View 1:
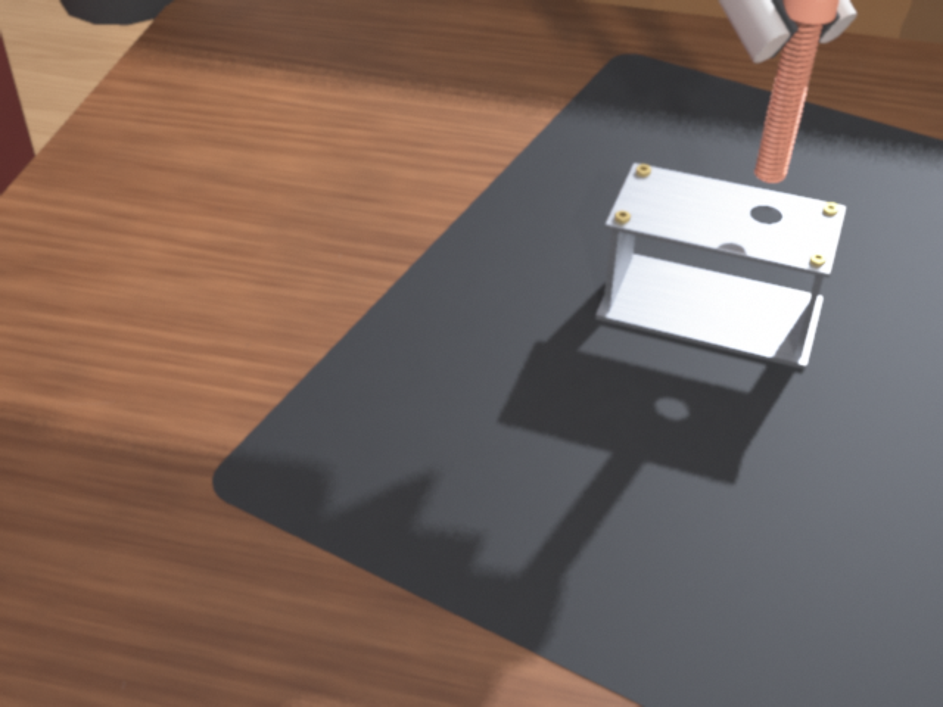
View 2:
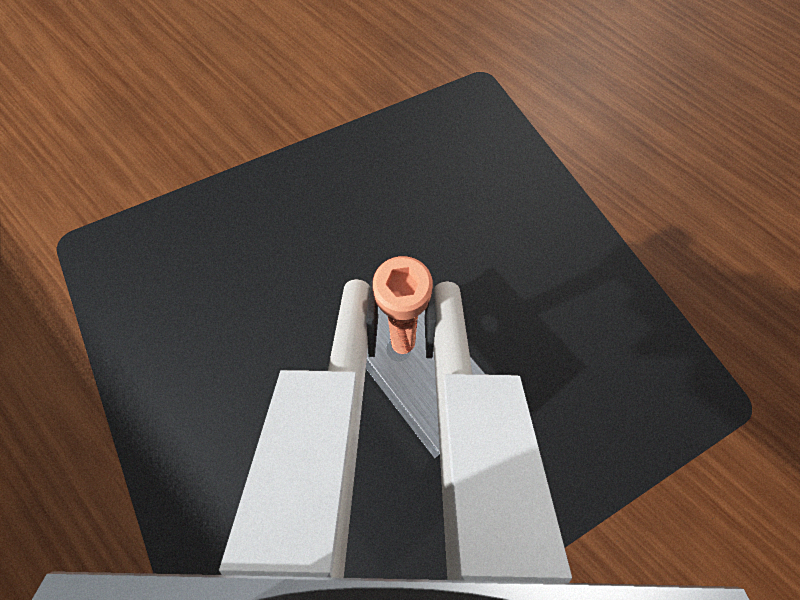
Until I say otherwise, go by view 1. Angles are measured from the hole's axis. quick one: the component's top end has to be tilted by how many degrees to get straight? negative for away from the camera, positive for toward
+2°
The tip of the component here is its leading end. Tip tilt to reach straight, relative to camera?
2° away from the camera.
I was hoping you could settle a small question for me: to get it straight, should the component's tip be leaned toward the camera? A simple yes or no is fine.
No
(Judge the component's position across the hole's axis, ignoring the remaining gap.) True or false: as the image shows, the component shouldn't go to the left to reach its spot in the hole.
True
